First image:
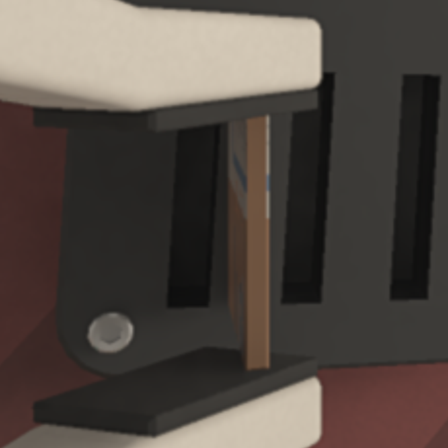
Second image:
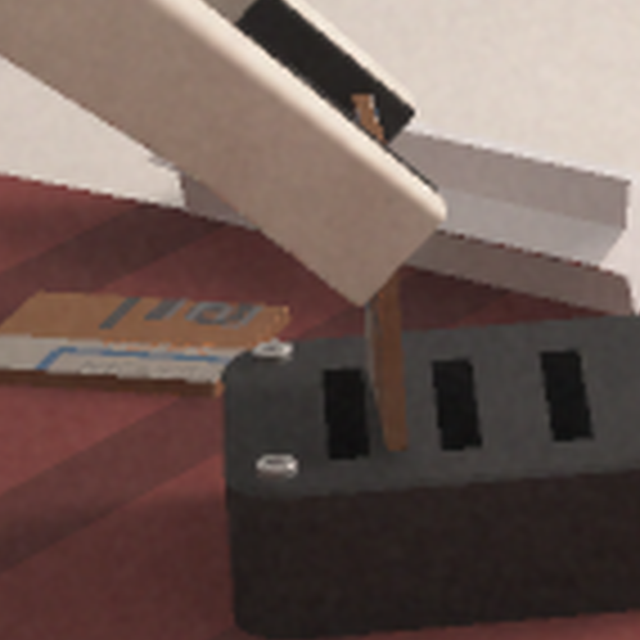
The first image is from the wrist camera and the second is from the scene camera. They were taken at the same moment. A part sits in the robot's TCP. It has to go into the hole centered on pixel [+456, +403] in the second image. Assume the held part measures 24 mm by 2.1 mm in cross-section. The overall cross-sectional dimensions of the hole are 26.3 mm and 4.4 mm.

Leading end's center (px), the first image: (238, 194)
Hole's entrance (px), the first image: (308, 187)
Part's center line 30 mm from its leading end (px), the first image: (255, 238)
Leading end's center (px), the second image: (387, 410)
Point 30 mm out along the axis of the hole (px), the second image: (441, 142)
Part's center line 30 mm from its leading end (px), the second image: (372, 147)
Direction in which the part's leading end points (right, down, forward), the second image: [0.01, 0.96, 0.27]
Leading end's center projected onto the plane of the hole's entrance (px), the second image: (387, 411)
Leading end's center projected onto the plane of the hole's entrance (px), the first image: (238, 193)
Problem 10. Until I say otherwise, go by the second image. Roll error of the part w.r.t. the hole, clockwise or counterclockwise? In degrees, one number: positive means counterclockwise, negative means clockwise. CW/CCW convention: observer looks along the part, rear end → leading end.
3.3
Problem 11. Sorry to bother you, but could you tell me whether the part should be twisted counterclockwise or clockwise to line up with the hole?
Clockwise
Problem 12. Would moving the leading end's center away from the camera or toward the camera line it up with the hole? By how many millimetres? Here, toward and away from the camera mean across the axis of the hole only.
Away, 0.8 mm
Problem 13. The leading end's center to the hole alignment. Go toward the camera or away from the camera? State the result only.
Away
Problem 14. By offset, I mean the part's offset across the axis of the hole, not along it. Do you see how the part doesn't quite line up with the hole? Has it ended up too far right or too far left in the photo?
It's ended up too far left.
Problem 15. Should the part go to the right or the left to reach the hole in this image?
The right
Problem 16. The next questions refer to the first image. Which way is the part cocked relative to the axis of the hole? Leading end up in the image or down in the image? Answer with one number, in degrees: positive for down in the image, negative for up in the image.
0.0
